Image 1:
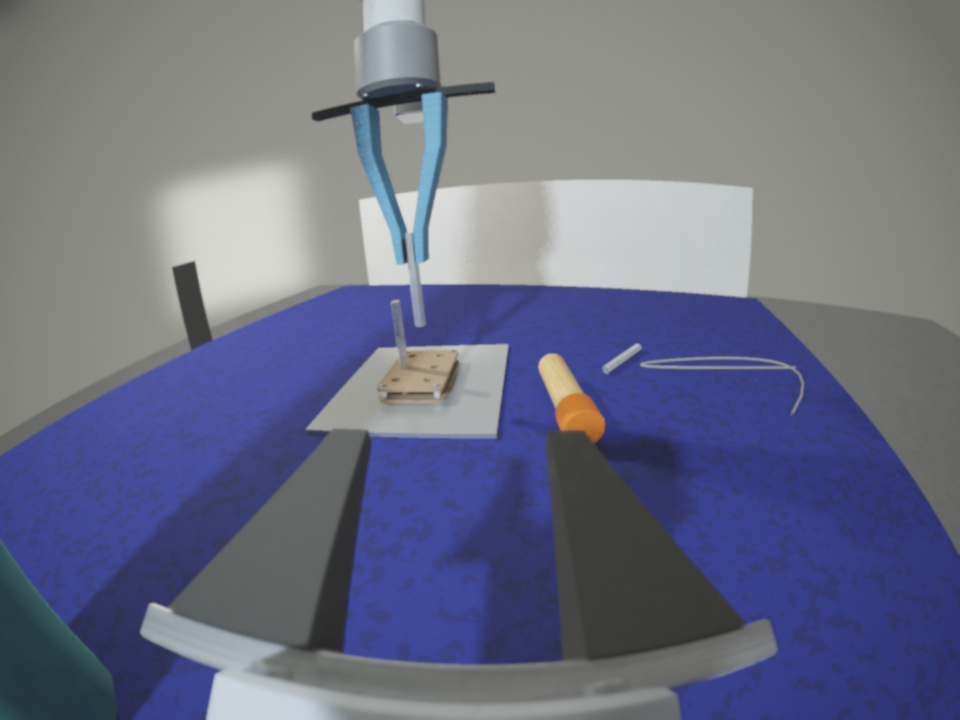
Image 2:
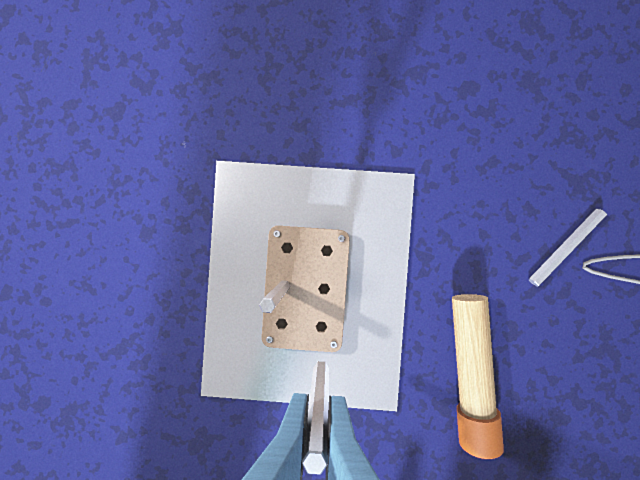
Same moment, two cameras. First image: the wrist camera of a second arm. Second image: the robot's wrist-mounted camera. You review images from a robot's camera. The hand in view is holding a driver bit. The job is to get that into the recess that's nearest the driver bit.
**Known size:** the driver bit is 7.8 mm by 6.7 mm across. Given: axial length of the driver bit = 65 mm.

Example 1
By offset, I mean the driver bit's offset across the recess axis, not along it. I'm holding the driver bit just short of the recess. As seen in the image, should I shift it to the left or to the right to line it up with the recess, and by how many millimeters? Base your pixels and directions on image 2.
To the left, 1.5 mm
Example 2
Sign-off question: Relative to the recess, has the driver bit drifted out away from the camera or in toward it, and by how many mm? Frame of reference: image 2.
Out away from the camera, 7.0 mm
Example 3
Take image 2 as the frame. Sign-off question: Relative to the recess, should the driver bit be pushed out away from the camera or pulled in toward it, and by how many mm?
In toward the camera, 7.0 mm
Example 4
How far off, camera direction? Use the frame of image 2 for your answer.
7.0 mm too far from the camera.
